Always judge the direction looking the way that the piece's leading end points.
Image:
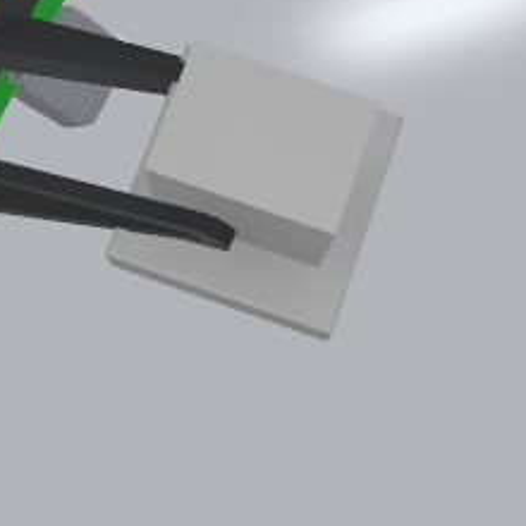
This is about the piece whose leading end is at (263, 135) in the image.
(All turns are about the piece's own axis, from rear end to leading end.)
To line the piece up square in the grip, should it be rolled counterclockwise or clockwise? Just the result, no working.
counterclockwise
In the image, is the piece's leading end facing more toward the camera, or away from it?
toward
